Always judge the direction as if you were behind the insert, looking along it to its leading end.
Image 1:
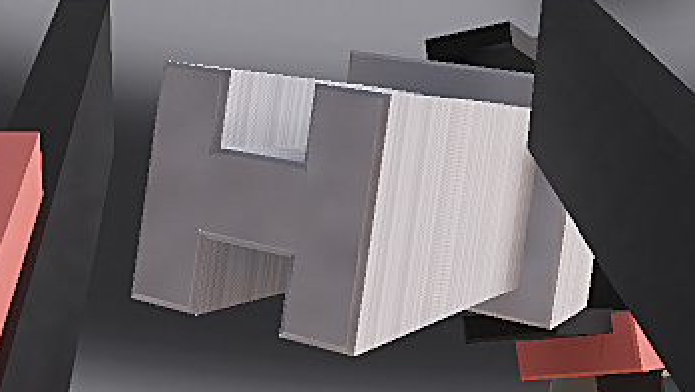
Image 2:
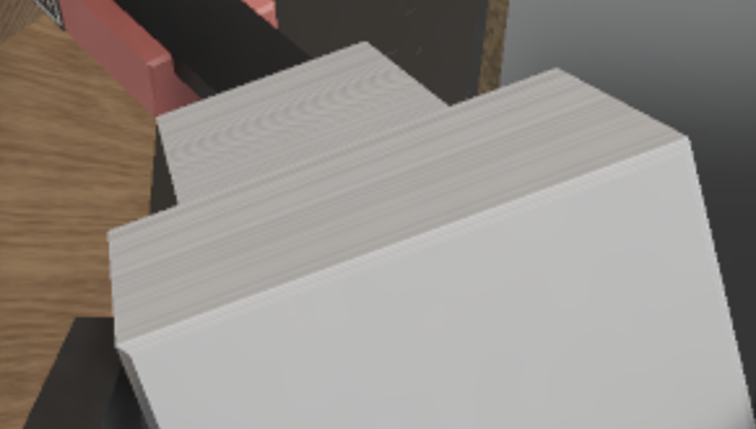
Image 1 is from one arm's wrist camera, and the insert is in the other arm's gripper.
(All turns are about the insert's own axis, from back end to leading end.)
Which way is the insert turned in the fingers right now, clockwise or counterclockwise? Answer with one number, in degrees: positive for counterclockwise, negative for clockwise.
19
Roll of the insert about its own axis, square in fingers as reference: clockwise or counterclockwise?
Counterclockwise
